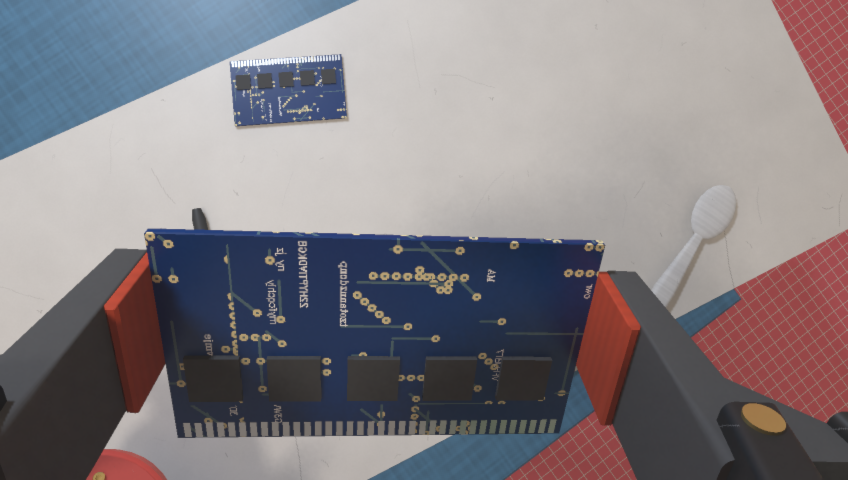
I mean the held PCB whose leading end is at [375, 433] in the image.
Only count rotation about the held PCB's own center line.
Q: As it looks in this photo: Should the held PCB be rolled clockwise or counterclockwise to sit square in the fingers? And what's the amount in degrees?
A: Clockwise, 3°
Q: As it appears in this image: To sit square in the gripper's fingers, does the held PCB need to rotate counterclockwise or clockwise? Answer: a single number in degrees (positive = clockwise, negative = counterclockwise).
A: 3
